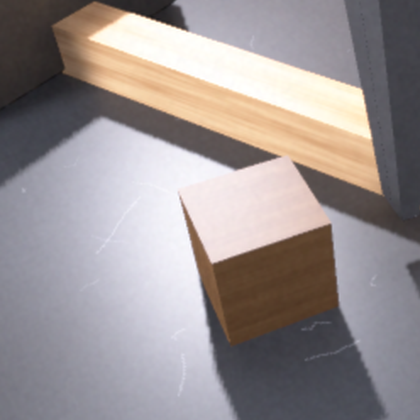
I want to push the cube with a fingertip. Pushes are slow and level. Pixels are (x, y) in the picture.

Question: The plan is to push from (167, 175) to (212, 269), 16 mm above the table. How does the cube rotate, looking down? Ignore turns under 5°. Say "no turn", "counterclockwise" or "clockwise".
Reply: counterclockwise
